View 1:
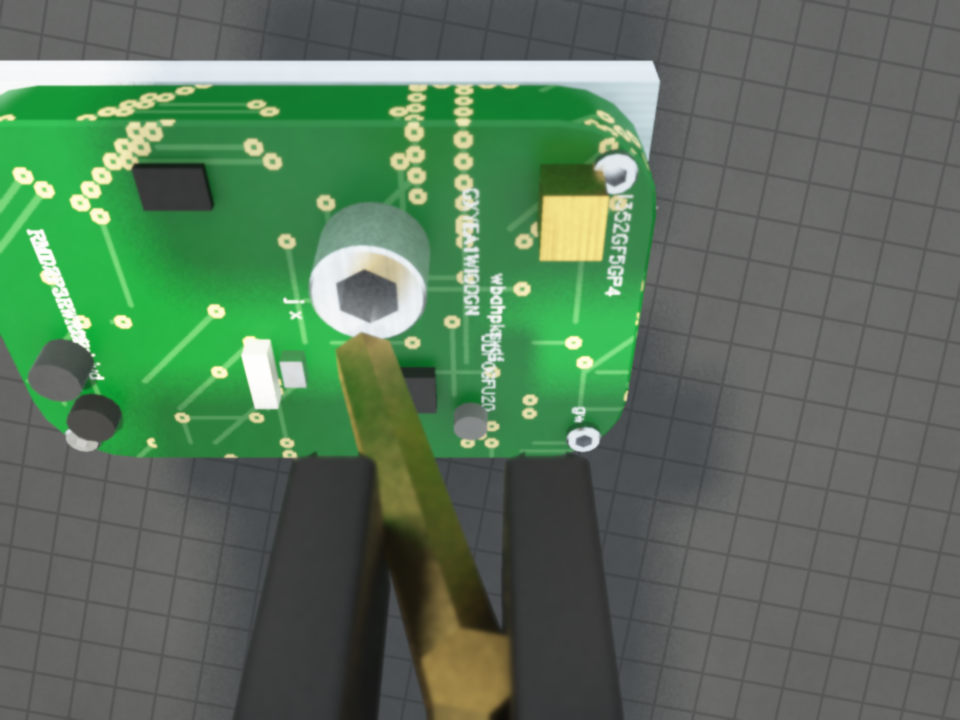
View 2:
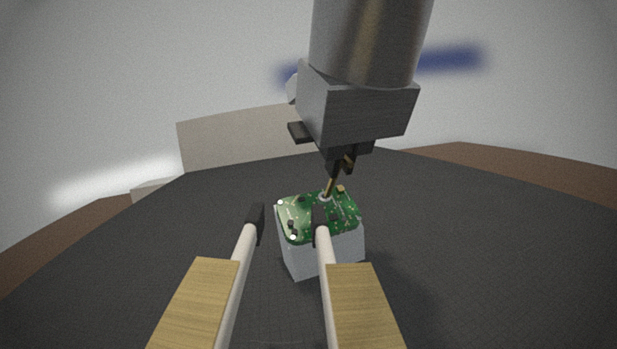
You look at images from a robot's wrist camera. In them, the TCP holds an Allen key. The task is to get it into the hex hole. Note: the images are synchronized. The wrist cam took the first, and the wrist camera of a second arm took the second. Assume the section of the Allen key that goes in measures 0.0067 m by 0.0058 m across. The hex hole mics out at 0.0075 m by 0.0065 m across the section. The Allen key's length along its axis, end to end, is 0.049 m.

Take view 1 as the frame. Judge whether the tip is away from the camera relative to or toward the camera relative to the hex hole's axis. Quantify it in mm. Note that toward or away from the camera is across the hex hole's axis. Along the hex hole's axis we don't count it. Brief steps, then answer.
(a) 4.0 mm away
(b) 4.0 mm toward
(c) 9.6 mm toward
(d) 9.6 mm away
View 1: tip at (363, 356), hex hole at (367, 297)
View 2: tip at (326, 196), hex hole at (324, 196)
Let g be the gap along the axis, d the offset away from view 1's camera, and s the offset to the right in view 1
s ≈ 0.6 mm
In view 1 it looks 6.4 mm out along the axis: 0.62 g + 0.78 d = 6.4
In view 2 it looks 0.6 mm out along the axis: 0.63 g - 0.73 d + 0.29 s = 0.6
Solving: g = 5.3 mm, d = 4.0 mm
So: a

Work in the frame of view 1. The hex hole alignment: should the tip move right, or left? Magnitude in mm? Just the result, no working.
Left, 0.6 mm

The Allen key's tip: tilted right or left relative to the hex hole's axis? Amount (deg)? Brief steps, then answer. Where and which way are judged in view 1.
Tip at (363, 356)
30 mm back along its center line: (422, 540)
If it were straight, that would be at (326, 602)
The difference has a component of 82.9 px right
At about 12.6 px/mm, that's 82.9 / 12.6 = 6.6 mm
Its tail end leans asin(6.6 / 30) = 13° that way, so its tip points left
So: Left, 13°

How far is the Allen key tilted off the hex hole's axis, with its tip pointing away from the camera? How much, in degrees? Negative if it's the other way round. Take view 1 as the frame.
+15

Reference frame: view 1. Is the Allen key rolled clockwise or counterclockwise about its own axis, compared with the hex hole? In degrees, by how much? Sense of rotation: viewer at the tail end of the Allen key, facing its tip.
0°
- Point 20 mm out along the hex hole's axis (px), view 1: (346, 431)
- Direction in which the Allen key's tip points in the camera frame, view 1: [-0.27, -0.48, 0.84]
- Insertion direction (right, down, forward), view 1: [0.00, -0.67, 0.74]
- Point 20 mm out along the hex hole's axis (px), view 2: (327, 183)
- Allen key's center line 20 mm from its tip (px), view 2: (333, 179)
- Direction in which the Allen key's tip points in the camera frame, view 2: [-0.27, 0.83, 0.48]
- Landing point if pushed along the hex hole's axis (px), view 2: (325, 199)
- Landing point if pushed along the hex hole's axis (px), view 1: (368, 325)
